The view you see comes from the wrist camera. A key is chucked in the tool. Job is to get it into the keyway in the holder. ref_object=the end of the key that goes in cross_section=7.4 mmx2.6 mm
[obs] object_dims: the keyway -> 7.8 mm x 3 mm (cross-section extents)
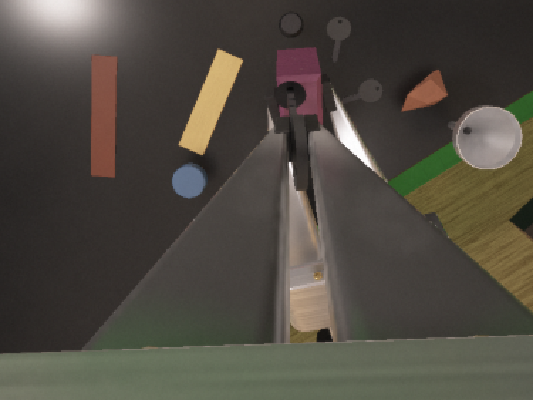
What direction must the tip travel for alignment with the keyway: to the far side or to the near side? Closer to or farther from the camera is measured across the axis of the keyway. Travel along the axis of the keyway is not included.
Far side

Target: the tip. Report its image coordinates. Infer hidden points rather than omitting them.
(289,92)

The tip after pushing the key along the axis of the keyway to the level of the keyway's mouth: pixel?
(289,90)

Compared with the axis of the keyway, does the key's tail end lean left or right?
Right

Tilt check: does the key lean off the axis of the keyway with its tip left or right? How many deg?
Left, 3°

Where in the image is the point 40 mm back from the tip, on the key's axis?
(299,159)

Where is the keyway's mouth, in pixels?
(290,95)

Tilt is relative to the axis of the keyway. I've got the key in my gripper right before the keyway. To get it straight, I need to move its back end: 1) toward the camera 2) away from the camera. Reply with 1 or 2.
1

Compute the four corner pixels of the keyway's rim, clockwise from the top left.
(286,87), (293,86), (294,103), (287,103)

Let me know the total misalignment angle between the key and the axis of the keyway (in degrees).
9°
